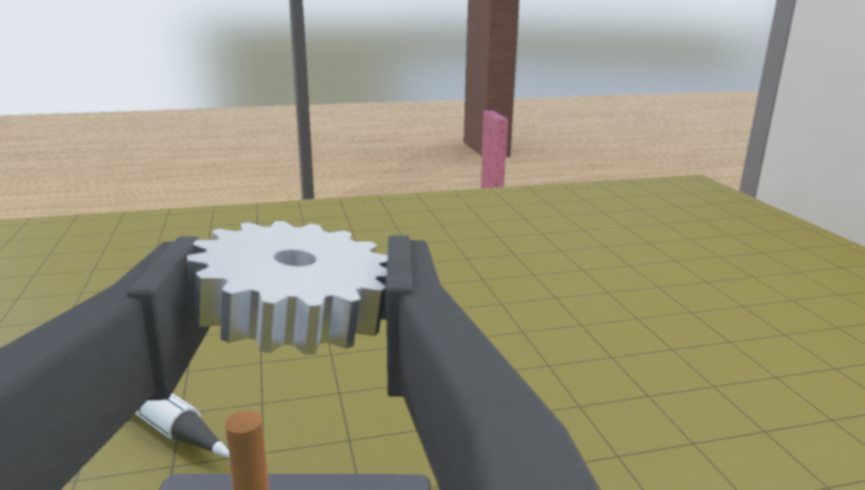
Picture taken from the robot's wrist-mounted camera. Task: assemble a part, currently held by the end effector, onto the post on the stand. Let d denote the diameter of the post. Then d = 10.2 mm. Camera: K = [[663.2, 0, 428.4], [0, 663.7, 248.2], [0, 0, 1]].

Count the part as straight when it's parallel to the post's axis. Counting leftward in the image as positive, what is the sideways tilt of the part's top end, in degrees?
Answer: -8°

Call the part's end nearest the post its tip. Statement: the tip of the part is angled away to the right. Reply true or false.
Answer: false

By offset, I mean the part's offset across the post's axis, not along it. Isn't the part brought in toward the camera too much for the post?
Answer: Yes

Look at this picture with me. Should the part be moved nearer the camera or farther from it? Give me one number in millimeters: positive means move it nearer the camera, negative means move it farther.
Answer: -9 mm
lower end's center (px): (291, 302)
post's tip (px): (243, 421)
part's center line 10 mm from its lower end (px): (294, 266)
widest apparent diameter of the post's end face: 38 px
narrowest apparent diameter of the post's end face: 21 px
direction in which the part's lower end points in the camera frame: [-0.15, 0.92, 0.36]
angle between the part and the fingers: 89 degrees
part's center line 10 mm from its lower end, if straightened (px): (288, 266)
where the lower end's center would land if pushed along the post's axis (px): (301, 431)
